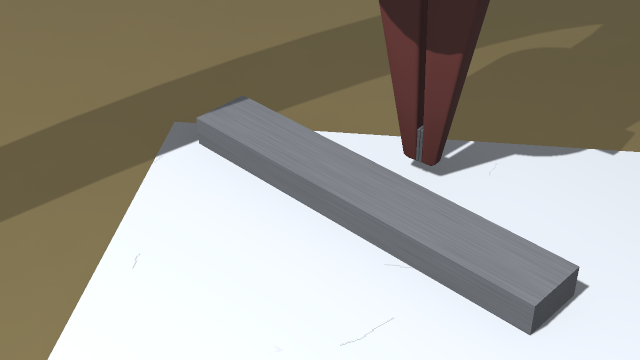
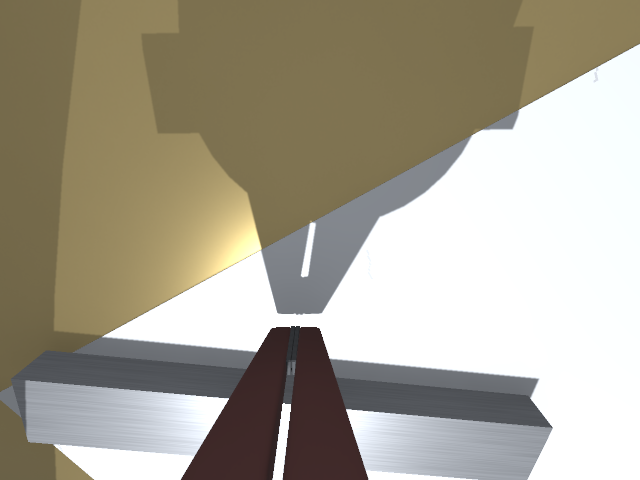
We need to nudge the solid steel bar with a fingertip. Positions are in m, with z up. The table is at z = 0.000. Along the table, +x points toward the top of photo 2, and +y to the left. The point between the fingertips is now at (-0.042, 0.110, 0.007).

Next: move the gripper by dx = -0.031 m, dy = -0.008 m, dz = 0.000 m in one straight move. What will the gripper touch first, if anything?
The solid steel bar

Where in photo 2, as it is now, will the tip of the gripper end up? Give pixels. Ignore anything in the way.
(318, 399)

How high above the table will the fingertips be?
0.007 m

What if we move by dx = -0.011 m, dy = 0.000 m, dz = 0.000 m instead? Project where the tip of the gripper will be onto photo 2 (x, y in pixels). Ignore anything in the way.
(296, 356)

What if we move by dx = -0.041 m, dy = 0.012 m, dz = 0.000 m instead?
(268, 417)

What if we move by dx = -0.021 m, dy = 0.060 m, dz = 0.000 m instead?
(139, 377)
